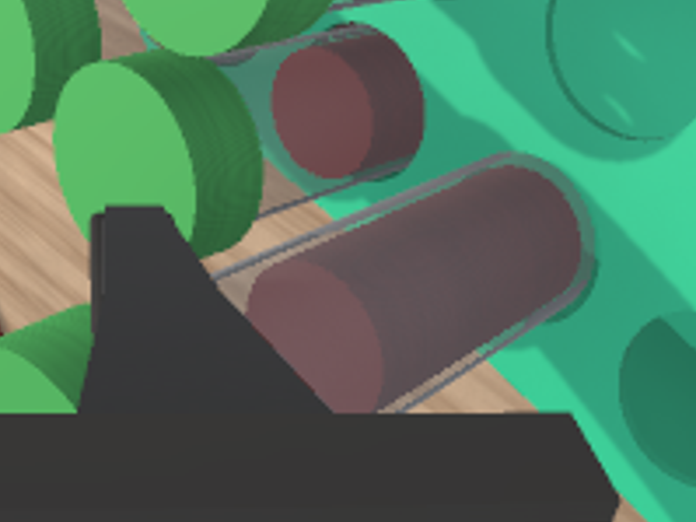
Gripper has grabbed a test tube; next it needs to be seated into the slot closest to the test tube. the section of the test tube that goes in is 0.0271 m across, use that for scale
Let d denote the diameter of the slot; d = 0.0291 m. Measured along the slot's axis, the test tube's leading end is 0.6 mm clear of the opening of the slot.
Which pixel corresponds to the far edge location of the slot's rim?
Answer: (461, 268)

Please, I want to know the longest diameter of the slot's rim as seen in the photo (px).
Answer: 179 px

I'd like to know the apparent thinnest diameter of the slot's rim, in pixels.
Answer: 140 px

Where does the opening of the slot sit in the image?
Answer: (522, 239)

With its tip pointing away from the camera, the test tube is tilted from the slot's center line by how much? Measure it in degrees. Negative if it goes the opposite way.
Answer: +1

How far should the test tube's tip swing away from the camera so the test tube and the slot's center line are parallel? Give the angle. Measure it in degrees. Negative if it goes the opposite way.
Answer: -1

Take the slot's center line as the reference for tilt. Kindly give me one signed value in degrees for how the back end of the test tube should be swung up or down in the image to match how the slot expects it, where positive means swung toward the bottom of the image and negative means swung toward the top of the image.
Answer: -2°

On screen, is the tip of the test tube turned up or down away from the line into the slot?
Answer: up

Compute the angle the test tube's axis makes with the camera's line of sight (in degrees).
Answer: 34°

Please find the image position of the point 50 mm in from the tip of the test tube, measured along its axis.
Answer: (333, 334)

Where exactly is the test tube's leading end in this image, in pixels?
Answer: (524, 232)

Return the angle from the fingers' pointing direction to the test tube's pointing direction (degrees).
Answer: 51°

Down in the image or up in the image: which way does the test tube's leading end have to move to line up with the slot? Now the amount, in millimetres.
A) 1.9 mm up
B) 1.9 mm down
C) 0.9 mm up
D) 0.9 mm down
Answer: D

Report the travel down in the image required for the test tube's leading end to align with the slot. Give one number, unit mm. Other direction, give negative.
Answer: +0.9

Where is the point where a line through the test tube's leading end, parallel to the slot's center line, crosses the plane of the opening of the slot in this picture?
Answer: (526, 231)
